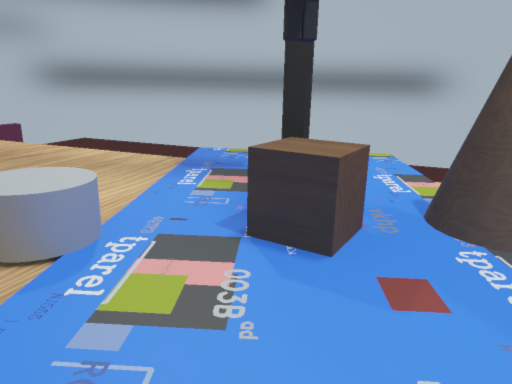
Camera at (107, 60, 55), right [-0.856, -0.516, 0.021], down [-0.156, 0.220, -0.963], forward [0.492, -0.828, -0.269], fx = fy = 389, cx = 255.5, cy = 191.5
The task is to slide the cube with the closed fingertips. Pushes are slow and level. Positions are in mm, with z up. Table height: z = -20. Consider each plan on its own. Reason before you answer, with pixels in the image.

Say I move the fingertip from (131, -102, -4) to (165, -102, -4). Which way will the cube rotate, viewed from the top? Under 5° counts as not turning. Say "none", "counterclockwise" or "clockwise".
Center of mass: (308, 190)
Path: (403, 233) to (326, 217)
Looking along the push, its line passes 16 mm left of the center of mass.
Pushing on the left turns it clockwise.
Answer: clockwise

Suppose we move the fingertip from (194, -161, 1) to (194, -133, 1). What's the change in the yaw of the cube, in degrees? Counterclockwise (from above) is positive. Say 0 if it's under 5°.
Center of mass: (308, 190)
Path: (317, 174) to (298, 184)
Looking along the push, its line passes 13 mm right of the center of mass.
Pushing on the right turns it counterclockwise.
Answer: 26
